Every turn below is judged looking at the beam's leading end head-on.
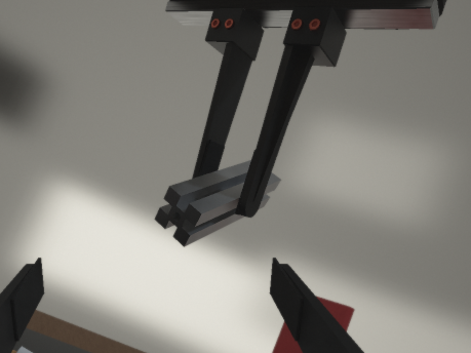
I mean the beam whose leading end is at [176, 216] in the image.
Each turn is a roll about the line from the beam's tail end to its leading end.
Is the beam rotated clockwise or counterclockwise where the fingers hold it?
Clockwise

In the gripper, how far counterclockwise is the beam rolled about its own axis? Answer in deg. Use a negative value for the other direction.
-22.4

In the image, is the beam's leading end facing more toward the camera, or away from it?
Toward
